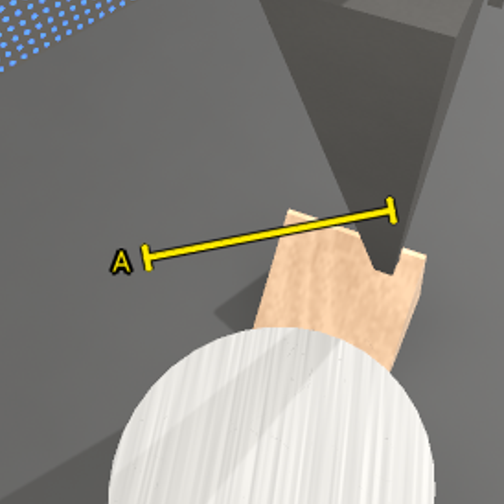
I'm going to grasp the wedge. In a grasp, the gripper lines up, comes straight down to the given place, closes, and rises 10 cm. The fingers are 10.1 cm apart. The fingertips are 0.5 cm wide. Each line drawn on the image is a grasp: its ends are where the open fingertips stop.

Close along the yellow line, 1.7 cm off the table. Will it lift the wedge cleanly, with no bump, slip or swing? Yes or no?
No
